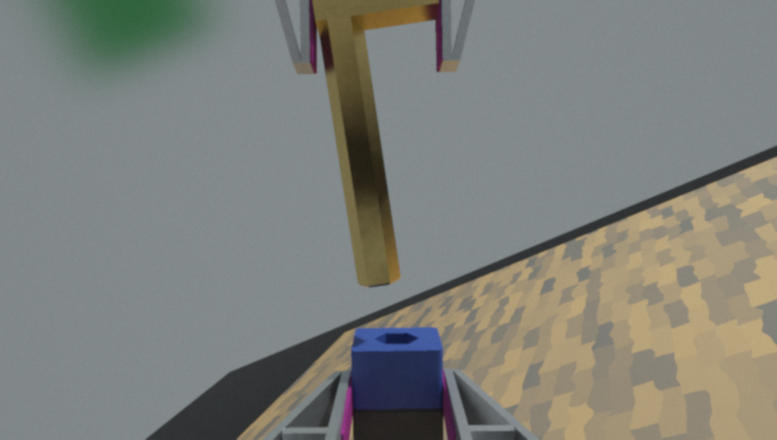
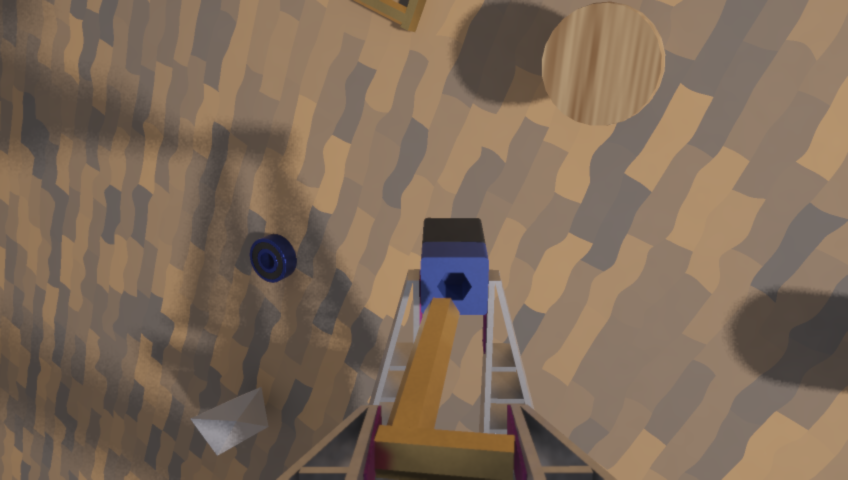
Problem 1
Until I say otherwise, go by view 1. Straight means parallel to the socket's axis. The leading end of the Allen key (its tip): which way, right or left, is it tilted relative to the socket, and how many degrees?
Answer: Right, 7°

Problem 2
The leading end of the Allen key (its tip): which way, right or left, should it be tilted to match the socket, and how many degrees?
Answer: Left, 7°

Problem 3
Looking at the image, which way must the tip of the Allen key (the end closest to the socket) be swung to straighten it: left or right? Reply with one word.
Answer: left

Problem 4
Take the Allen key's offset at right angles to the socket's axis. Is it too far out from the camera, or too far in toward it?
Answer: Too far in toward the camera, 1 mm.

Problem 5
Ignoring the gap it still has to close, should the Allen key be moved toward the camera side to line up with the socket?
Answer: No

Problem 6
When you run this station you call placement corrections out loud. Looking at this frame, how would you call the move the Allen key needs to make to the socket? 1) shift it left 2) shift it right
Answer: 2
